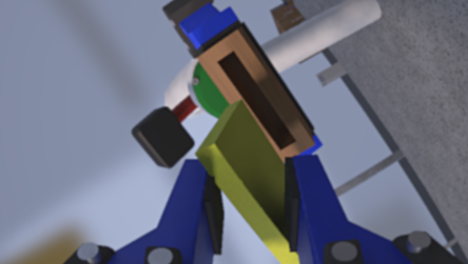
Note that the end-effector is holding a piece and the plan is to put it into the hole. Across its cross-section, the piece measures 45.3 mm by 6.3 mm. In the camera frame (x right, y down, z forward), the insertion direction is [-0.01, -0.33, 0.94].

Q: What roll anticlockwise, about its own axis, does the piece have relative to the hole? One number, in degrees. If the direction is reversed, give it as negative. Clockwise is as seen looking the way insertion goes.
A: -2
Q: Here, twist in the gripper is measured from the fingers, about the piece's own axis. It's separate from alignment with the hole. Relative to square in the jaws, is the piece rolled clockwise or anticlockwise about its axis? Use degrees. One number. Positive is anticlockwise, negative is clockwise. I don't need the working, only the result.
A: 30
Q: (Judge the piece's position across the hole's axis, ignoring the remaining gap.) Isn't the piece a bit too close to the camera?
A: No
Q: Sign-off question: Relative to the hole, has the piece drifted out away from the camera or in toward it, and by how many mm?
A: Out away from the camera, 13 mm
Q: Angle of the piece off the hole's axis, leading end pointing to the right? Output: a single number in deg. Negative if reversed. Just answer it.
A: 4
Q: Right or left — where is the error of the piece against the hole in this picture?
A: Right
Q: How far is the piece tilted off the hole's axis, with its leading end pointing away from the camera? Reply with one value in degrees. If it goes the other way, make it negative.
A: 1
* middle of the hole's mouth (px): [258, 103]
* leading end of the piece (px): [267, 152]
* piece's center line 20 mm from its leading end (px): [261, 180]
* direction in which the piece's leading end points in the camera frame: [0.06, -0.31, 0.95]
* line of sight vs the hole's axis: 18 degrees
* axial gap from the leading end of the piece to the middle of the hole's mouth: 19 mm
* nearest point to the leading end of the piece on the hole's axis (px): [255, 119]
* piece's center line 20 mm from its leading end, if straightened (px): [266, 181]
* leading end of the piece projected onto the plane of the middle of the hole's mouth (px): [268, 132]
